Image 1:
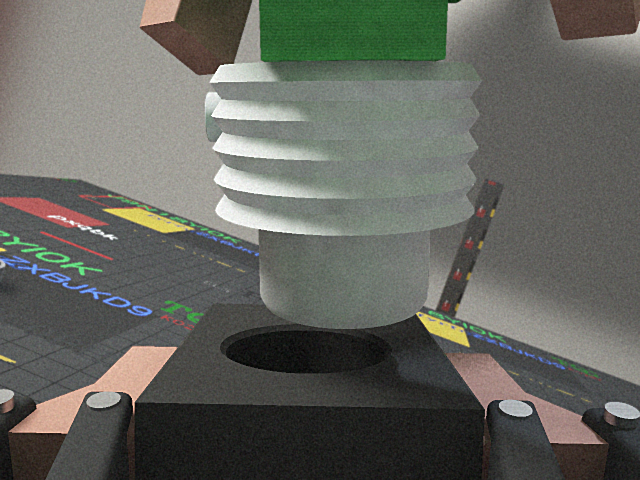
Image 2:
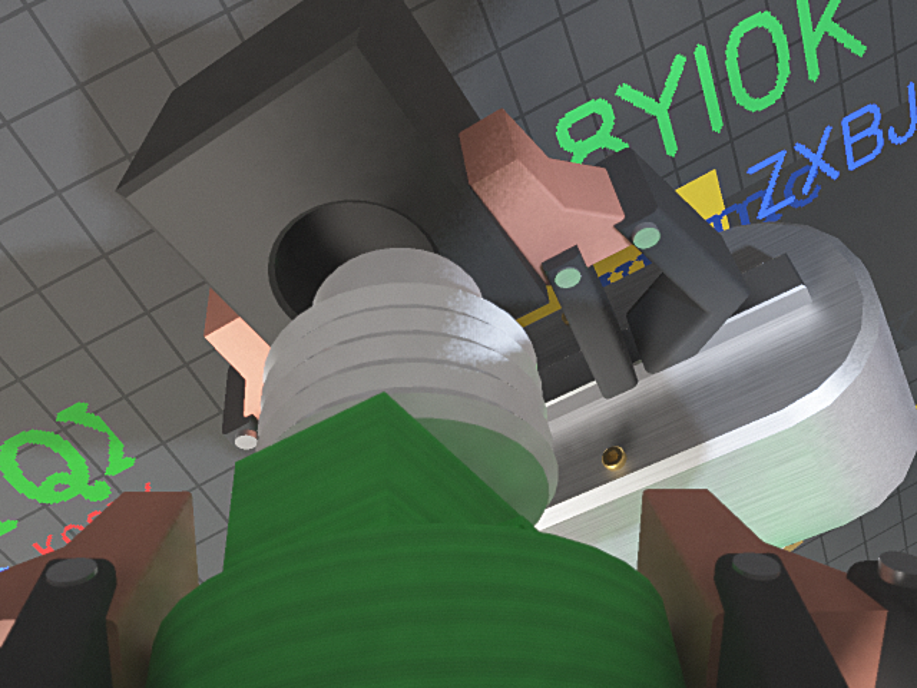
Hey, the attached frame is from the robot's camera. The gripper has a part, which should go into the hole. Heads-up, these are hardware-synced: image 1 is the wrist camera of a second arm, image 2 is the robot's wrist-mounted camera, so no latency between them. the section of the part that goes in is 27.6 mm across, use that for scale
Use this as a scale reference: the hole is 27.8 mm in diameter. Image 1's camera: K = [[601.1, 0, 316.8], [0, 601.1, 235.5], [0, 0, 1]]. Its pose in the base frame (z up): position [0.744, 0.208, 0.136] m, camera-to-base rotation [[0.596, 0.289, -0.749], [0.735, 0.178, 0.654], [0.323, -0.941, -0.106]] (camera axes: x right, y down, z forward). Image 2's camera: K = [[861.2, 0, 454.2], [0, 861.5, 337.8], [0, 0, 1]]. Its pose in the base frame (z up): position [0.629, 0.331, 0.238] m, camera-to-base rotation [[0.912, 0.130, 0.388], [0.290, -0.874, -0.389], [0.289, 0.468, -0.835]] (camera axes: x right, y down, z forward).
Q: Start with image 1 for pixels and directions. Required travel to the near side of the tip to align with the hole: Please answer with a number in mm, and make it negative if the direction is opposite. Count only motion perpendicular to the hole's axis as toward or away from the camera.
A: -4

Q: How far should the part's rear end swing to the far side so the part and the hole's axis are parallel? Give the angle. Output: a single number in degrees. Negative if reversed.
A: 8

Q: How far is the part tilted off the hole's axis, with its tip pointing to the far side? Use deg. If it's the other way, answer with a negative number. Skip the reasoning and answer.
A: 8

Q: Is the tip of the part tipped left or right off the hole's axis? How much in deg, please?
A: Right, 1°

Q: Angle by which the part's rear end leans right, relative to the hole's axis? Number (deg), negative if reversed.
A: -1
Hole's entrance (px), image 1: [306, 345]
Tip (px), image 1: [343, 298]
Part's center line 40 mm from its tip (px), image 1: [344, 46]
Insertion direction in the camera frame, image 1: [-0.02, 0.99, 0.10]
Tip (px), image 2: [398, 310]
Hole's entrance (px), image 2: [356, 277]
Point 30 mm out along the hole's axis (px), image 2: [344, 396]
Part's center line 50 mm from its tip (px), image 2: [412, 596]
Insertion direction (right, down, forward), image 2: [-0.03, -0.62, 0.78]
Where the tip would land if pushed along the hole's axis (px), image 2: [399, 277]
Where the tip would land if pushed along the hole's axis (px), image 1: [341, 353]
